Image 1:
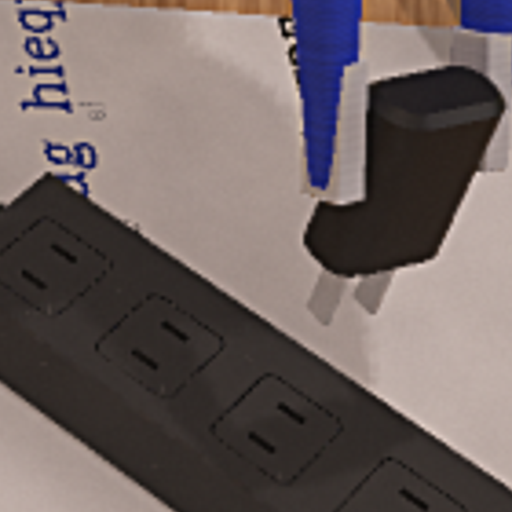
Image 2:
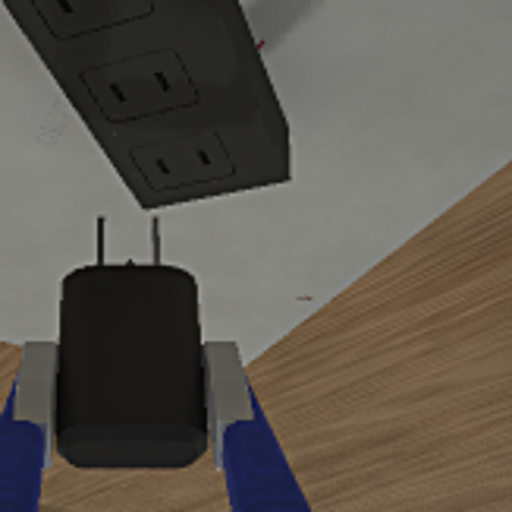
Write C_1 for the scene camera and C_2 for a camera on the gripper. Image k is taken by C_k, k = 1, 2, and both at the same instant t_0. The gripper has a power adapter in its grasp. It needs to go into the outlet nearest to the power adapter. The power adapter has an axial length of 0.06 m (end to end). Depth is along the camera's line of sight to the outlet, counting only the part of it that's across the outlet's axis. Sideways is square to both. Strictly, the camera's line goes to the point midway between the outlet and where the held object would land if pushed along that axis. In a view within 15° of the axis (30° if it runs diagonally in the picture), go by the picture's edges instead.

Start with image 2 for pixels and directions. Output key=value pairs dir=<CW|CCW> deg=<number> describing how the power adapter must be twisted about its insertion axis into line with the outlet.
dir=CCW deg=24

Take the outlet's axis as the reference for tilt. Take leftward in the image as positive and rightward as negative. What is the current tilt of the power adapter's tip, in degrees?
4°

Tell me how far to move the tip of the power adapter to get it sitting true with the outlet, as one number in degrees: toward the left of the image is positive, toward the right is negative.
-4°

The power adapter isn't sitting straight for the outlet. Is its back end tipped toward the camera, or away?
Toward

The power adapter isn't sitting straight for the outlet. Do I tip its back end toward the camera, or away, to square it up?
Away

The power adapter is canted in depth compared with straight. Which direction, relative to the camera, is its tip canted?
Away from the camera
